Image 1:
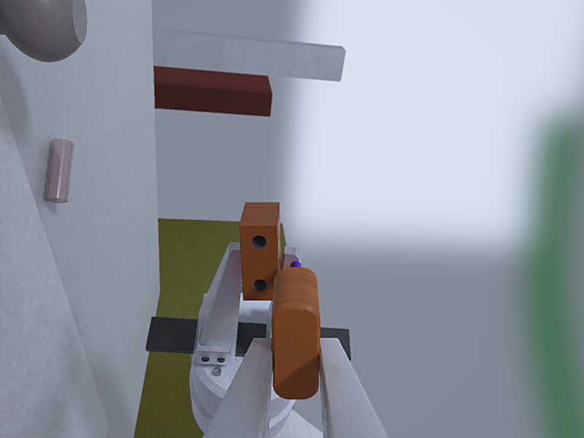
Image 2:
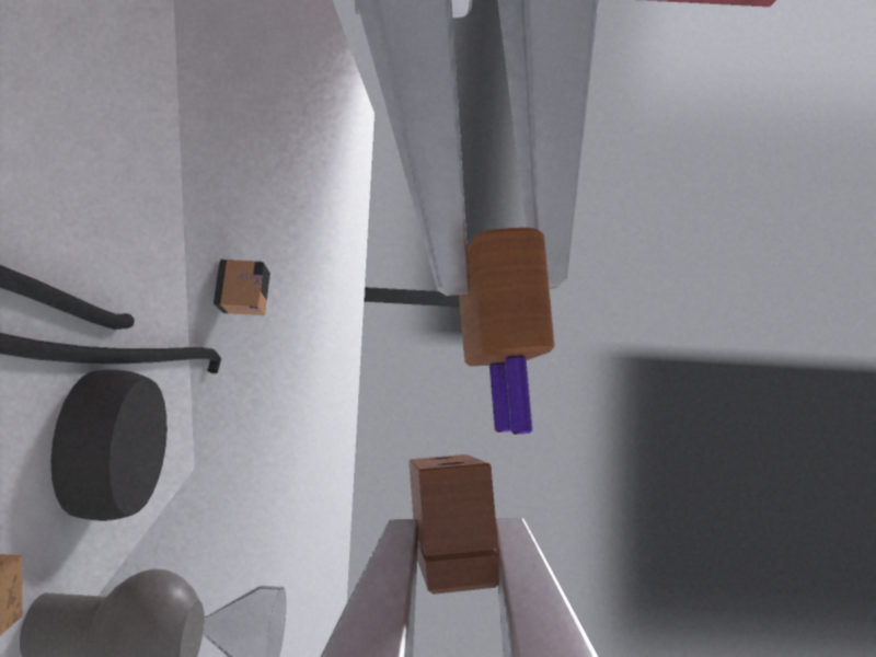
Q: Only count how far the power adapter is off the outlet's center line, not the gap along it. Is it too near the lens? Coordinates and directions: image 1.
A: No

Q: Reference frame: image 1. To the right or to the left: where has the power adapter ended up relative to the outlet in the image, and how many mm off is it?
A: To the right, 14.4 mm

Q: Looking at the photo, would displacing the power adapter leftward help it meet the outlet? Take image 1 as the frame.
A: Yes
